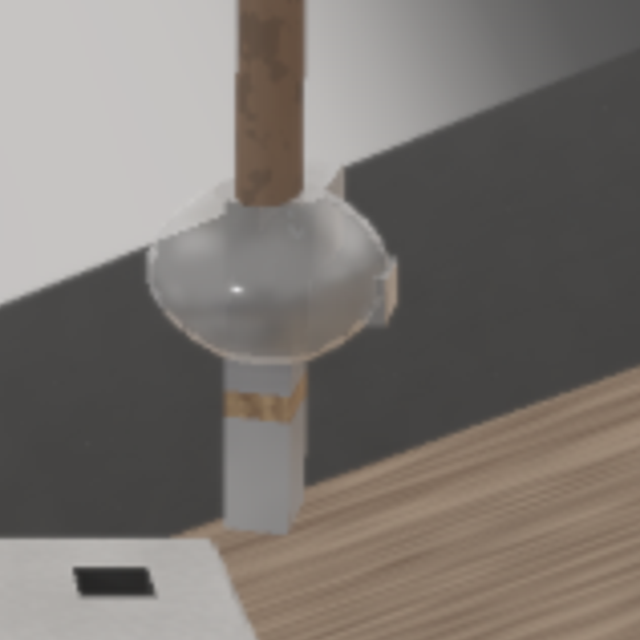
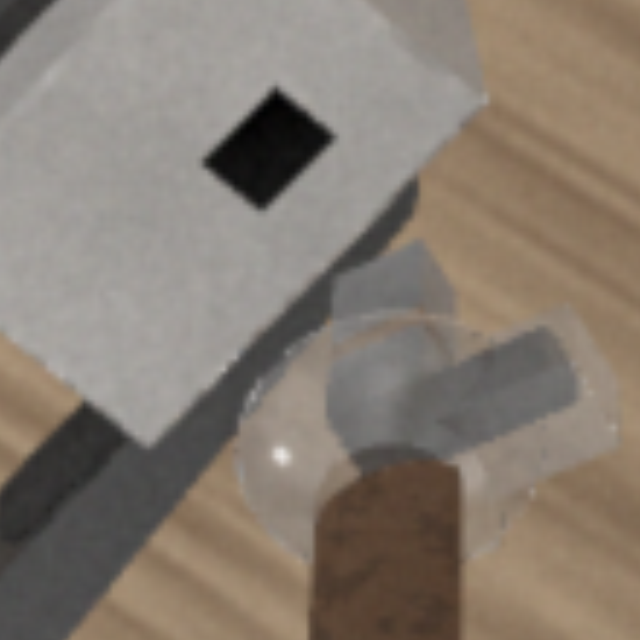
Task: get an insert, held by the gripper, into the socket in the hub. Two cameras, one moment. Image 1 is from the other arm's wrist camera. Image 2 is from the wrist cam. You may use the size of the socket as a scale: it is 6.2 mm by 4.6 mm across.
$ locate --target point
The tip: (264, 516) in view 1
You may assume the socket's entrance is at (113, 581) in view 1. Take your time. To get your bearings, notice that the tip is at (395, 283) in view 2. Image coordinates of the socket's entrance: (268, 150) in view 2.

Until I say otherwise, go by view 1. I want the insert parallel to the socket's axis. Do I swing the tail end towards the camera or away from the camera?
away

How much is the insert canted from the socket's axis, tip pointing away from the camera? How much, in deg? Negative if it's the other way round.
7

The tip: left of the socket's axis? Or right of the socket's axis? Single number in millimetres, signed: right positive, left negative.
9.0

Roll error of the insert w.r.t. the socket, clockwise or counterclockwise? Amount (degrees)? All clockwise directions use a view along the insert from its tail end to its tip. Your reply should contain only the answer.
clockwise, 18°

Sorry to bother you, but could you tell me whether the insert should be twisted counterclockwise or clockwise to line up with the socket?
Counterclockwise
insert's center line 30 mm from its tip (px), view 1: (271, 23)
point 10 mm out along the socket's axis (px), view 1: (113, 414)
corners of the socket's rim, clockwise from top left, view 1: (72, 567), (147, 567), (157, 596), (78, 596)
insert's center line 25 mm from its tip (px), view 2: (386, 565)
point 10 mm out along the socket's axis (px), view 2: (274, 232)
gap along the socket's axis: 3.9 mm
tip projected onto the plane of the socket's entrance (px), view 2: (390, 250)
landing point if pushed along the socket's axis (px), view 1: (264, 581)

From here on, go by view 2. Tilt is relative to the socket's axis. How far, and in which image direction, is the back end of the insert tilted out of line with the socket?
5° to the left

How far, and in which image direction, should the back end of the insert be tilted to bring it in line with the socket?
5° to the right
